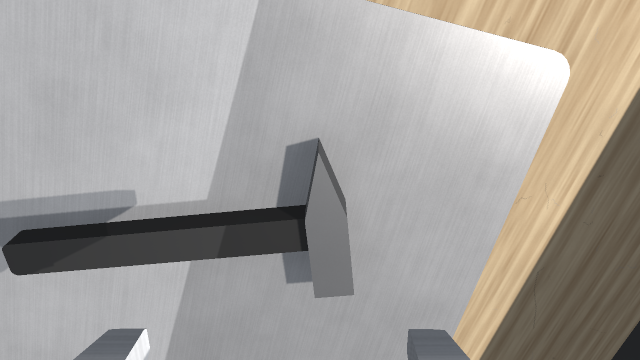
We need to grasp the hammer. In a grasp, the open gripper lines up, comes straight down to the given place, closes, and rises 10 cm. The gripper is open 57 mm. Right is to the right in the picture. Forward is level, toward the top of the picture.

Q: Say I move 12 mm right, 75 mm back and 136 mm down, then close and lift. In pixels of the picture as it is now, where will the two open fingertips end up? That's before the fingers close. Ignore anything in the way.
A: (273, 273) and (381, 273)

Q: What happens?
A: It's held firmly, and lifts cleanly.

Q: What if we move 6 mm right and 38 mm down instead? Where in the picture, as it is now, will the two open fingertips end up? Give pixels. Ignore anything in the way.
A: (209, 247) and (406, 247)

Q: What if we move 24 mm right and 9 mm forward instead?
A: (256, 305) and (525, 306)

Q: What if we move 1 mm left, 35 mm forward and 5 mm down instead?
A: (129, 186) and (413, 186)
